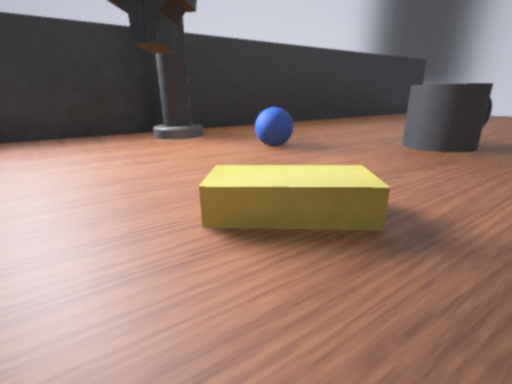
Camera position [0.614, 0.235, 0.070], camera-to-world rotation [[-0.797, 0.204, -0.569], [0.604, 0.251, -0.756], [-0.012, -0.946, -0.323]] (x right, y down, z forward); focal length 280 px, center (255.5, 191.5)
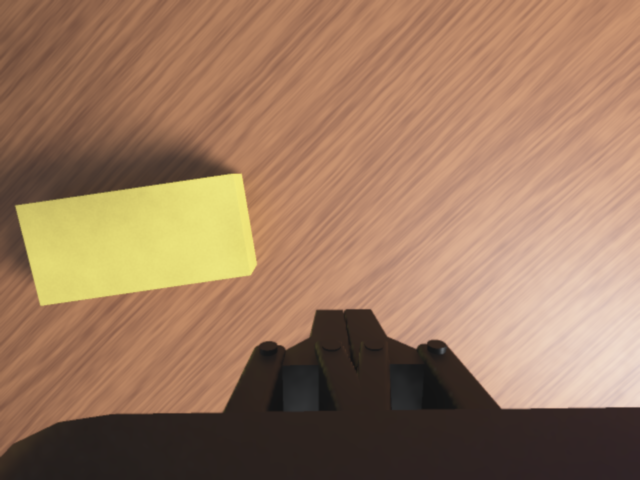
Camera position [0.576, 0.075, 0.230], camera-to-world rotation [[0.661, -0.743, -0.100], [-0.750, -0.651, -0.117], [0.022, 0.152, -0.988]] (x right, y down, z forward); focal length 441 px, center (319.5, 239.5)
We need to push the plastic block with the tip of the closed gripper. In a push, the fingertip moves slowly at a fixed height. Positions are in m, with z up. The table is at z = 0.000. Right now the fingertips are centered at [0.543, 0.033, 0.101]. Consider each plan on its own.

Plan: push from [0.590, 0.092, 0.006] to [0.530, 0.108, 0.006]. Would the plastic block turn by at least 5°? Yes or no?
No

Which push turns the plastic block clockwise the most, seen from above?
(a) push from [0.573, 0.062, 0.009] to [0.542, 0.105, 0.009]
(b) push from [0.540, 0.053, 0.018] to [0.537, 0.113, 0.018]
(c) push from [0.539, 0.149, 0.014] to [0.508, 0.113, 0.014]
(c)

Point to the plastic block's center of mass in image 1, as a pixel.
[289, 193]

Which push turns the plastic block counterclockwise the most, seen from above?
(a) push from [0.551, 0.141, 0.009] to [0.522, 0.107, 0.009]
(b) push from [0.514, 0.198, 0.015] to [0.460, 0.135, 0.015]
(b)

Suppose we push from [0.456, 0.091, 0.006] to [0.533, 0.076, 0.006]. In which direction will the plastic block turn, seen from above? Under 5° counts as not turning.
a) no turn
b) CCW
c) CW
b

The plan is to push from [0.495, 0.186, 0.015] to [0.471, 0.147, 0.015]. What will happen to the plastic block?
It slides, and turns counterclockwise by about 25° (seen from above).

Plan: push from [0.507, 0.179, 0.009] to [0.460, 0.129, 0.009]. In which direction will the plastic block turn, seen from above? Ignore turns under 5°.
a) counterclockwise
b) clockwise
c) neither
a

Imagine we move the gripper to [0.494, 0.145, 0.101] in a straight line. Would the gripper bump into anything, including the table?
No
